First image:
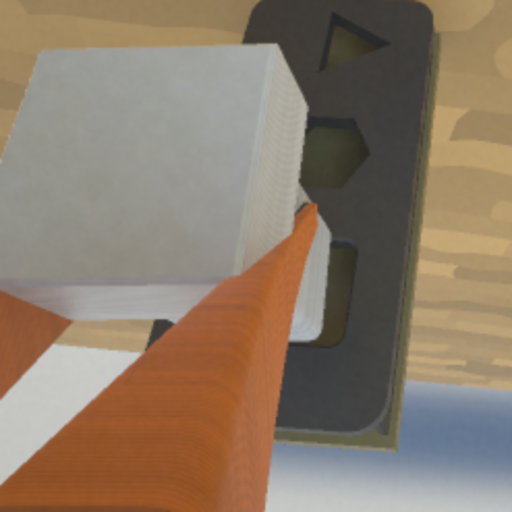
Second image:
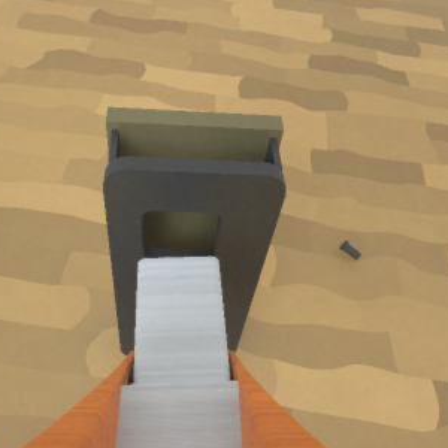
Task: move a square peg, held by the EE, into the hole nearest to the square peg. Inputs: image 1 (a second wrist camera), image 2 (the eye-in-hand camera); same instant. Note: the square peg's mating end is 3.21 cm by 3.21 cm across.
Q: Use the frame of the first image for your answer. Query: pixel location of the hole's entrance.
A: x=296, y=288
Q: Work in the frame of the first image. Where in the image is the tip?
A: x=270, y=282
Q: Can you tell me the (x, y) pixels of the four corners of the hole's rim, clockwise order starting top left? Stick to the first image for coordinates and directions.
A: x=257, y=235, x=357, y=241, x=340, y=346, x=231, y=338
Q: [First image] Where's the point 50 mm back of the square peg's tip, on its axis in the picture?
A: x=202, y=220
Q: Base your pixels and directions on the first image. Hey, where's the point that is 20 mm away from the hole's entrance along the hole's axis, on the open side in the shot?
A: x=282, y=266
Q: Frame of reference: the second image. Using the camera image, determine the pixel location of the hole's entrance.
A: x=180, y=238
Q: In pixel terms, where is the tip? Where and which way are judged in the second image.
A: x=179, y=281
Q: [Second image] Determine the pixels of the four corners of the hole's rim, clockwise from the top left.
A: x=142, y=212, x=221, y=214, x=213, y=262, x=143, y=260
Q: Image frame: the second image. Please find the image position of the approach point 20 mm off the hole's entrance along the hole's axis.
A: x=180, y=273
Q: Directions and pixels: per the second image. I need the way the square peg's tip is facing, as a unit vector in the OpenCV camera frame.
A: [-0.04, -0.78, 0.63]
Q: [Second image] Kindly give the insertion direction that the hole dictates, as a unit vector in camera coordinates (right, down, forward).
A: [-0.02, -0.82, 0.57]
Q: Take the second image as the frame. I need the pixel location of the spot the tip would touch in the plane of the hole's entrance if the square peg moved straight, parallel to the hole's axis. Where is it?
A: x=179, y=226
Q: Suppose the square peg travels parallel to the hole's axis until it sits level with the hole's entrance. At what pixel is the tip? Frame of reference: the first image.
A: x=294, y=313
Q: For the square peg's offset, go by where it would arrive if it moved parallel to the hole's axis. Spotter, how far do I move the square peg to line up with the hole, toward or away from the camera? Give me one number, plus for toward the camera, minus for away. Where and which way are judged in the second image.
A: -8.4 mm
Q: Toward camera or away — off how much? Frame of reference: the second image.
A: 8.4 mm toward the camera.
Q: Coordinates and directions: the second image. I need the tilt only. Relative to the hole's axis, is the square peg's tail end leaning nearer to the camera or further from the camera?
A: nearer
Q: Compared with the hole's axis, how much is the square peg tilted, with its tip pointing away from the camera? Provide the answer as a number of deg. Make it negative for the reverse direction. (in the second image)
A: 4
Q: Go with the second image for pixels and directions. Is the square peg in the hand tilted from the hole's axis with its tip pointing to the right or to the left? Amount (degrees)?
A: left, 1 degree
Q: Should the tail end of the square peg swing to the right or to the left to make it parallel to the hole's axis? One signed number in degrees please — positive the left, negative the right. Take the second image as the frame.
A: 1
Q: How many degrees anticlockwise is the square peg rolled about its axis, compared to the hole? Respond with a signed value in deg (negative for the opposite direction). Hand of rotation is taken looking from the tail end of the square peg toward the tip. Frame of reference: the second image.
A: 4
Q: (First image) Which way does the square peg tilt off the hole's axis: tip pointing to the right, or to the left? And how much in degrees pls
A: right, 1 degree
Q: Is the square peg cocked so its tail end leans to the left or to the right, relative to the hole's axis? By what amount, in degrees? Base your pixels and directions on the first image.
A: left, 1 degree
